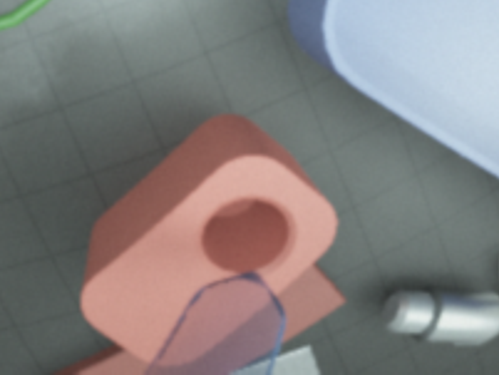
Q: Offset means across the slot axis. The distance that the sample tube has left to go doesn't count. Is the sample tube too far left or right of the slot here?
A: left

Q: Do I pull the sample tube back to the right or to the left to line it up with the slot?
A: right

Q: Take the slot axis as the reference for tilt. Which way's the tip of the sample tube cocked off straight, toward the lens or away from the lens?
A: Away

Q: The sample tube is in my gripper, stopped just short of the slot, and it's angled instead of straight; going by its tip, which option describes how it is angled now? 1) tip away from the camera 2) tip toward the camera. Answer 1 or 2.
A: 1

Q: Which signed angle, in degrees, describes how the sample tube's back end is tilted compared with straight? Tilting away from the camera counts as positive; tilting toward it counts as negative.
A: -8°

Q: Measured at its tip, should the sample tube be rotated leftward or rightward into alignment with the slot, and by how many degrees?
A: Leftward, 18°

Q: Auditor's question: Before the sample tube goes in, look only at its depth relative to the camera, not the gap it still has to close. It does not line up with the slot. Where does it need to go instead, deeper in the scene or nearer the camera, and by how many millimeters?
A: Nearer the camera, 6 mm

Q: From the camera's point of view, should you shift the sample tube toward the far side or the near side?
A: The near side
